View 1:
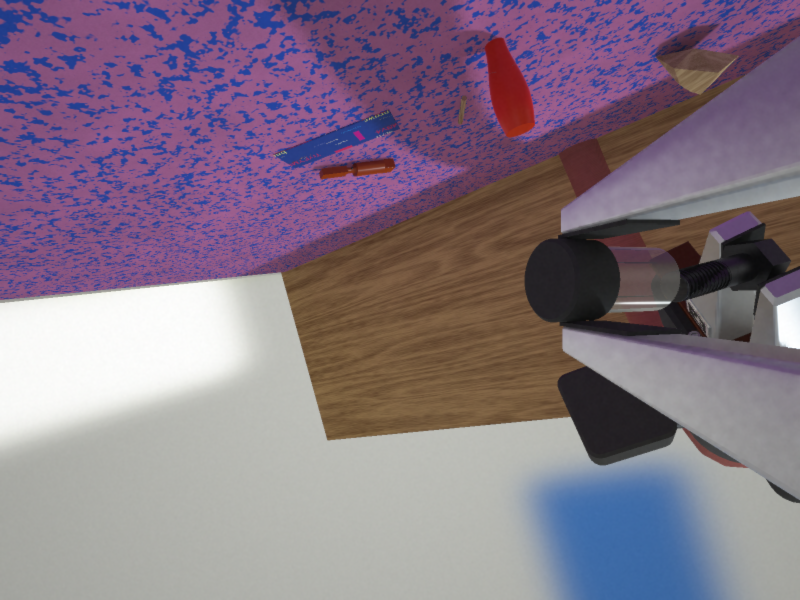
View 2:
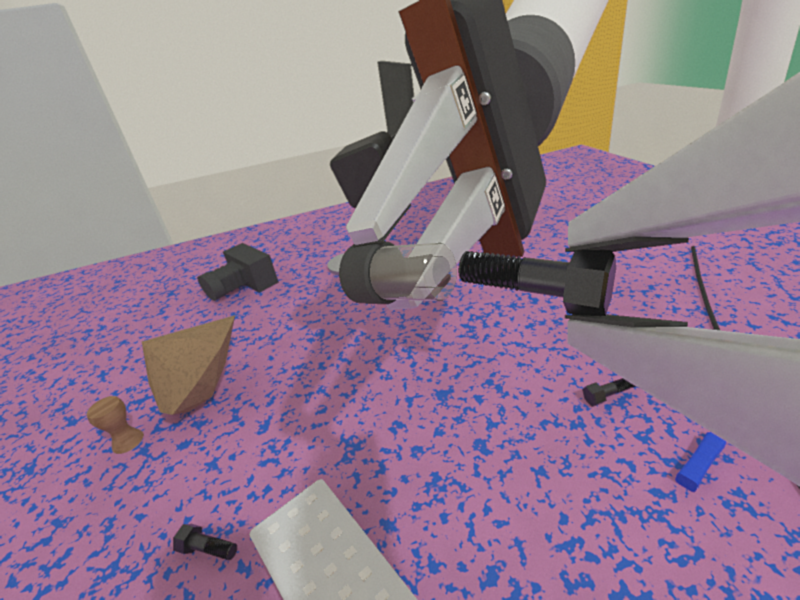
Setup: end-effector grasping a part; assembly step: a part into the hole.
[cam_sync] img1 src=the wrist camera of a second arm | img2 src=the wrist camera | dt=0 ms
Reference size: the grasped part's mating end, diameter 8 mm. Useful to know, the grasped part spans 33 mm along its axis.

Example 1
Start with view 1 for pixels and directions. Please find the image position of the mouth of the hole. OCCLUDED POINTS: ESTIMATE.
(651,279)

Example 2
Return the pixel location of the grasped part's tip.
(673,287)

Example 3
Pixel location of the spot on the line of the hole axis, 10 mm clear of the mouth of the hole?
(682,278)

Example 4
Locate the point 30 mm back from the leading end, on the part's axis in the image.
(755,263)

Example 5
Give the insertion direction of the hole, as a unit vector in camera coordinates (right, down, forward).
[-0.94, 0.02, -0.33]

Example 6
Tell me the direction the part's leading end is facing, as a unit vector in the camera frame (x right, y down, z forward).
[-0.93, 0.21, -0.30]

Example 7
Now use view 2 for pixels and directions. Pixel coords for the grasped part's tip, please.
(464,266)

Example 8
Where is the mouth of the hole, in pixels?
(441,271)

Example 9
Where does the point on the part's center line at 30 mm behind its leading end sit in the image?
(597,284)

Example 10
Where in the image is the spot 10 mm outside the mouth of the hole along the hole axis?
(475,271)

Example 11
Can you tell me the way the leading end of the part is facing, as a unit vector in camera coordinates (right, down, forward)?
[-0.84, -0.16, 0.52]

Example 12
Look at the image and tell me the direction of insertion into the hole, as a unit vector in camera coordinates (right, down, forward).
[-0.77, -0.02, 0.64]

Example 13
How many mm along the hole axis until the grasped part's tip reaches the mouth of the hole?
8.0 mm

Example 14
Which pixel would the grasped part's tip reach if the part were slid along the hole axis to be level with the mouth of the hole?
(437,267)

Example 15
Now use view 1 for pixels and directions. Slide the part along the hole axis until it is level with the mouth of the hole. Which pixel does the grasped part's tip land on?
(649,287)

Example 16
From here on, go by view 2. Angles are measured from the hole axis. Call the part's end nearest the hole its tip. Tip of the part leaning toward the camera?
Yes

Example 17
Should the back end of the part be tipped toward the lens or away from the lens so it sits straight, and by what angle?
Toward the lens, 7°

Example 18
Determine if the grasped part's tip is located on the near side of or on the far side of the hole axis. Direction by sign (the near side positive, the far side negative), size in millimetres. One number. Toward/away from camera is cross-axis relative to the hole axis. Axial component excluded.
1.8

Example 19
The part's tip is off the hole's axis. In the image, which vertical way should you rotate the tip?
Down

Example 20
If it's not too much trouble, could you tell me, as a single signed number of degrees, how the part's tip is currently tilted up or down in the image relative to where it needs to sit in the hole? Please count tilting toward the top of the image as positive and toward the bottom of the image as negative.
+8°
